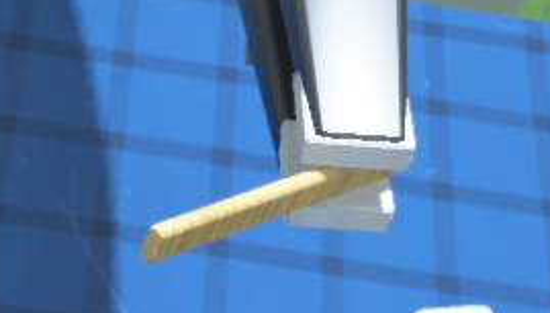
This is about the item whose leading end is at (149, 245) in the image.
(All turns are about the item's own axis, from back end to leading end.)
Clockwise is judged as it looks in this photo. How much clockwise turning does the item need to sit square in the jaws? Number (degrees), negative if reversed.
-8
